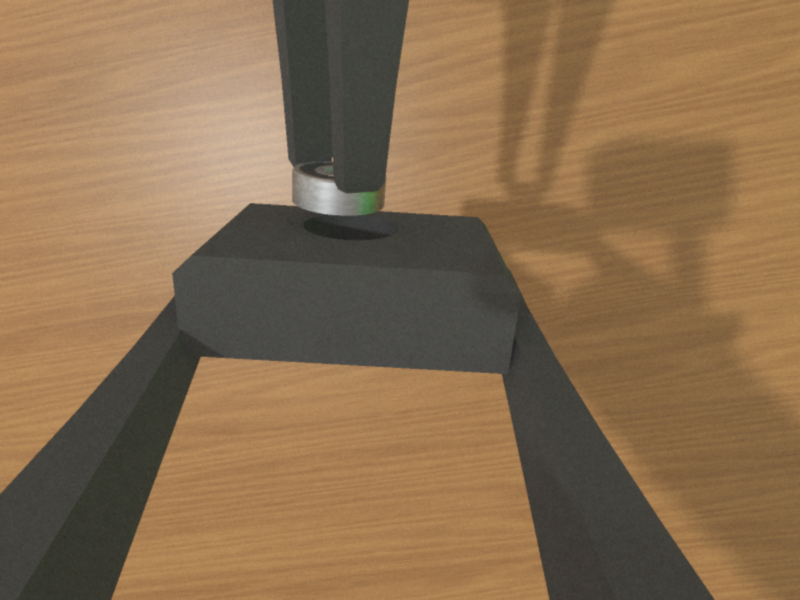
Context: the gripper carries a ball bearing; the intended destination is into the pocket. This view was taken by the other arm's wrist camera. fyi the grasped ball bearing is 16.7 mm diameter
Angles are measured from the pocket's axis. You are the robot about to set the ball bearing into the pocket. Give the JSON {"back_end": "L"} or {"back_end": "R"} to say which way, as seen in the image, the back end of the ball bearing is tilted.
{"back_end": "R"}

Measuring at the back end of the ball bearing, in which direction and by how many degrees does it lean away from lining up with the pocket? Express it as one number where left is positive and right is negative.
-2°

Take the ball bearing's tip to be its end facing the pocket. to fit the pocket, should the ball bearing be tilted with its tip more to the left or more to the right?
right

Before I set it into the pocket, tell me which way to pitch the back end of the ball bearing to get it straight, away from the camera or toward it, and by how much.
Away from the camera by 2°

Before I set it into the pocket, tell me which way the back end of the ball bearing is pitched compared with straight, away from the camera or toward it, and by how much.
Toward the camera by 2°

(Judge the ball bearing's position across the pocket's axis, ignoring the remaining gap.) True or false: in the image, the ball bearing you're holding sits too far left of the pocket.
True
